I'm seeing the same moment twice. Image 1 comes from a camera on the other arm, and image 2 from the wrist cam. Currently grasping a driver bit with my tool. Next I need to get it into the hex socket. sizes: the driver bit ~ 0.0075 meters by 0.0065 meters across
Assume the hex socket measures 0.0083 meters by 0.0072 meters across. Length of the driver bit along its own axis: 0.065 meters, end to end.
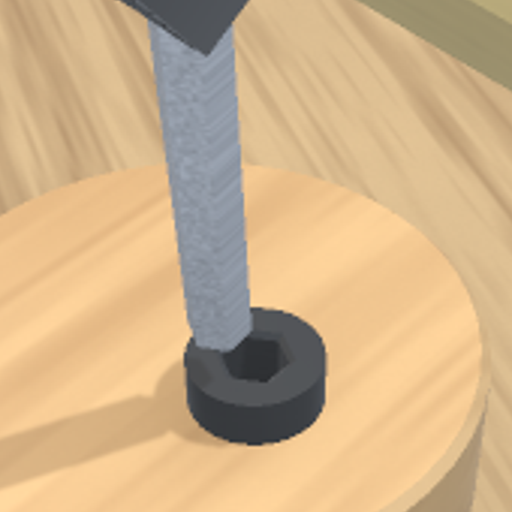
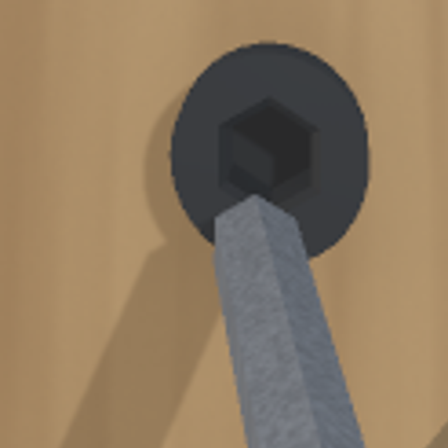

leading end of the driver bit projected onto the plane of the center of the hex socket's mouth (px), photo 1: (222, 372)
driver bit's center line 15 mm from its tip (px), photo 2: (277, 333)
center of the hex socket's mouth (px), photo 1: (255, 355)
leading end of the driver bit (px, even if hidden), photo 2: (253, 239)
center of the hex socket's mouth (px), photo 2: (269, 158)
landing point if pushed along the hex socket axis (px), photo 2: (257, 218)
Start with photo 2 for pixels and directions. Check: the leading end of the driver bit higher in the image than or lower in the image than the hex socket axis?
lower
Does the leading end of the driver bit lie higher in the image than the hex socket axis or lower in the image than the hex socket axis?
lower
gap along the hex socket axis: 7.2 mm
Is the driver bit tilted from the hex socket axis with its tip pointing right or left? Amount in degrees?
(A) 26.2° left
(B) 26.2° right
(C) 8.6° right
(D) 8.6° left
D
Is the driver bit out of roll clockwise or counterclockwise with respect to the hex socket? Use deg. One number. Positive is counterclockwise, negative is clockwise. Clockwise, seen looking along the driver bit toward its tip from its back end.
0.0
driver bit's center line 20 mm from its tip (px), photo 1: (209, 219)
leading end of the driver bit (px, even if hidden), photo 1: (219, 327)
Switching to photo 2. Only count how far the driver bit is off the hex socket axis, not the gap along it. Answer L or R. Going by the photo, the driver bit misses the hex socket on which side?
L
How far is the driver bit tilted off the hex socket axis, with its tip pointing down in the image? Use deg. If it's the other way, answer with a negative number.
-11.2
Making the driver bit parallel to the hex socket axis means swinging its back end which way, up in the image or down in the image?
up
